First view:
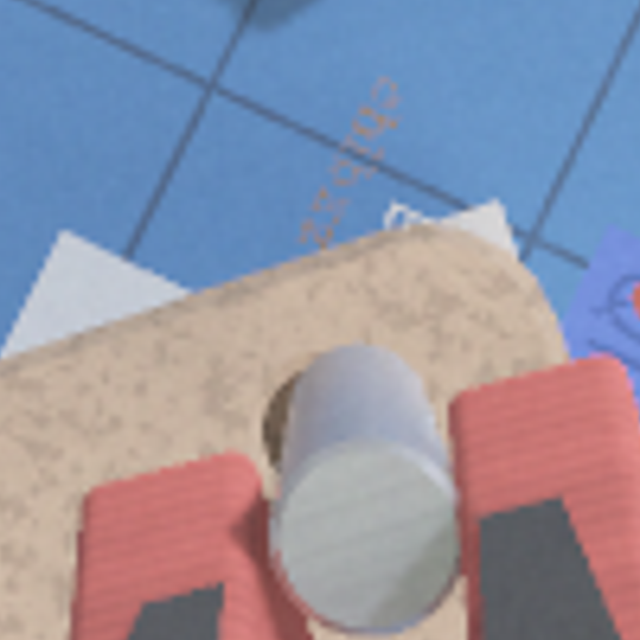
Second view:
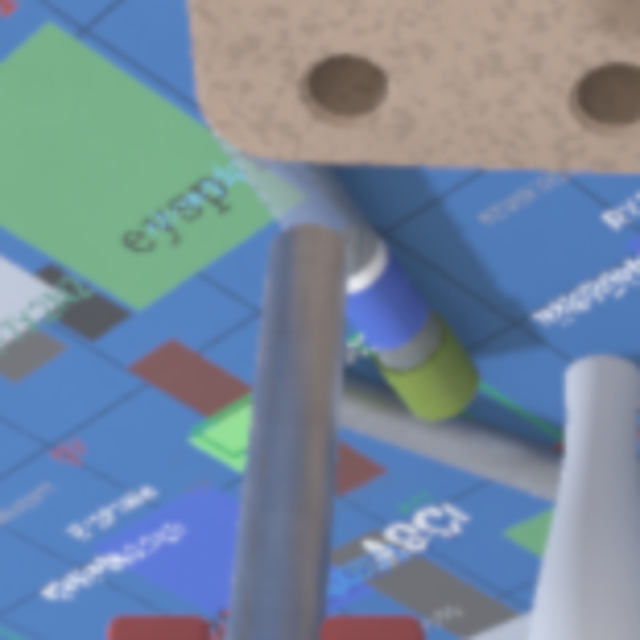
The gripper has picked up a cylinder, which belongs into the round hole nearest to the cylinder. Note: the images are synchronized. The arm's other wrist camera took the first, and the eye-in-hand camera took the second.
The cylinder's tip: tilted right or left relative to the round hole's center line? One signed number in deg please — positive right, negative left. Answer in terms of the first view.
1

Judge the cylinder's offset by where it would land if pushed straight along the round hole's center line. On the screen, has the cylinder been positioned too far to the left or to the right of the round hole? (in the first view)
It has been positioned too far to the right.

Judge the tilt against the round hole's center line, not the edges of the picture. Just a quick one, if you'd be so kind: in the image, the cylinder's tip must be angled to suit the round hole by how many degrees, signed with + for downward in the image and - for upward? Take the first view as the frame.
+6°
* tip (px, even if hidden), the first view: [359, 412]
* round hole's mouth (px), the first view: [328, 430]
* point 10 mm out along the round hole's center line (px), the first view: [330, 427]
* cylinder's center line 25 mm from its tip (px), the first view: [361, 442]
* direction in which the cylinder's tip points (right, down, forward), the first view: [0.02, 0.02, 1.00]
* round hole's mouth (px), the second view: [347, 91]
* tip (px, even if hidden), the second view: [309, 253]
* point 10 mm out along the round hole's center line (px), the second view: [340, 144]
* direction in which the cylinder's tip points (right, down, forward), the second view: [0.09, -0.68, 0.72]
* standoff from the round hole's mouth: 29 mm
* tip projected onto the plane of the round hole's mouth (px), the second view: [333, 91]
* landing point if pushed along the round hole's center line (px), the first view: [350, 423]

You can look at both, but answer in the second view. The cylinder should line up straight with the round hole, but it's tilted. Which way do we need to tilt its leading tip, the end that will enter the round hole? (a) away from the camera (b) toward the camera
b

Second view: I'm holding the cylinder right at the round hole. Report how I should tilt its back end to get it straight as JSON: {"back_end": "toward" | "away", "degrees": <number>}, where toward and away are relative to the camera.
{"back_end": "away", "degrees": 6}
